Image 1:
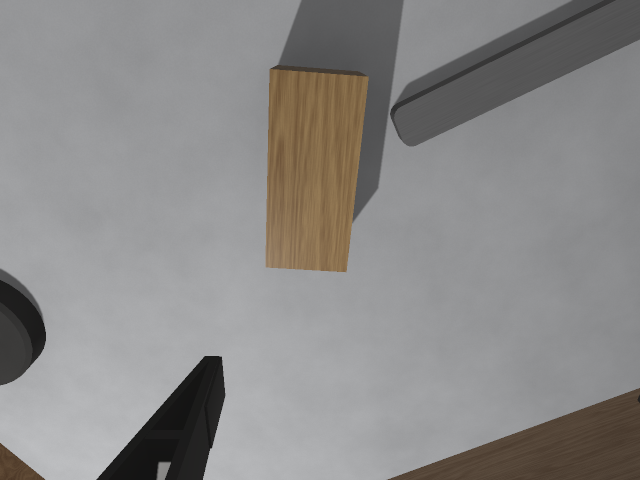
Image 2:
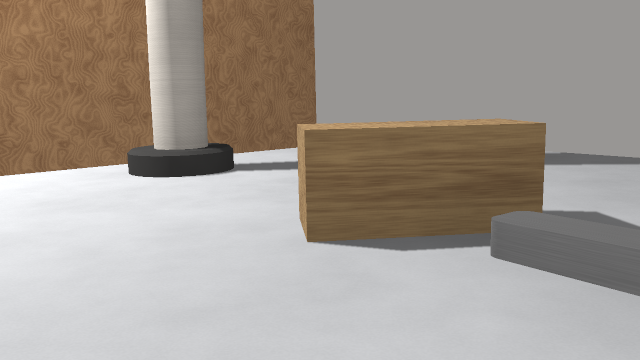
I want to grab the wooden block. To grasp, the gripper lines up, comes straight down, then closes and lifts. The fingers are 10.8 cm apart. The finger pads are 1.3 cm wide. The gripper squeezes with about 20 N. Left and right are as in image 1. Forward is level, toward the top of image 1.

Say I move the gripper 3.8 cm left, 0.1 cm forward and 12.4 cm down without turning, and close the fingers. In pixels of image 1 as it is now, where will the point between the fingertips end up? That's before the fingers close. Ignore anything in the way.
(301, 207)

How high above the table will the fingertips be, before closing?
5.5 cm

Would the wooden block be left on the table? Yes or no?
Yes
